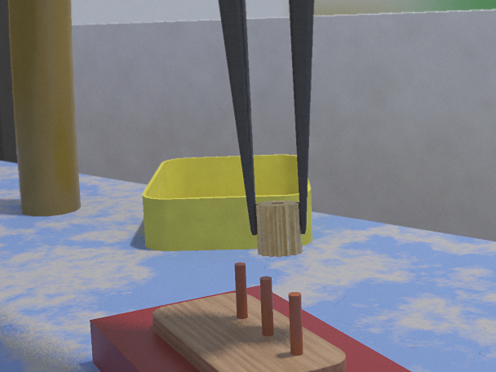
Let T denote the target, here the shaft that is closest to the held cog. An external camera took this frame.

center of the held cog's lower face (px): (280, 252)
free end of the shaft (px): (265, 278)
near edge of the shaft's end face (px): (265, 280)
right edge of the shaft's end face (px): (271, 278)
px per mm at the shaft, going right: 2.3
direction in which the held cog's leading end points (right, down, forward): [0.06, 1.00, 0.04]
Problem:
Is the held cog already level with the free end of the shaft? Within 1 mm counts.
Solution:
no
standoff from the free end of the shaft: 10 mm
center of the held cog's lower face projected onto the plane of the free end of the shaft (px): (280, 276)
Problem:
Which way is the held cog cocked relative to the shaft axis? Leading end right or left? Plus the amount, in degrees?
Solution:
1 deg right
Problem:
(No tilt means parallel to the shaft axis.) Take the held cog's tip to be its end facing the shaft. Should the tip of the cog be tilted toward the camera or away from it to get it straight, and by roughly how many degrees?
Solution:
Away from the camera, 6°
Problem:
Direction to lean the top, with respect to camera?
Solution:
Toward the camera.
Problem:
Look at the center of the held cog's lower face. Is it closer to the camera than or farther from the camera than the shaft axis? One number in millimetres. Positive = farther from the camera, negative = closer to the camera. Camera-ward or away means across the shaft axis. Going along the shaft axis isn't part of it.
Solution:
2
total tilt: 6 deg
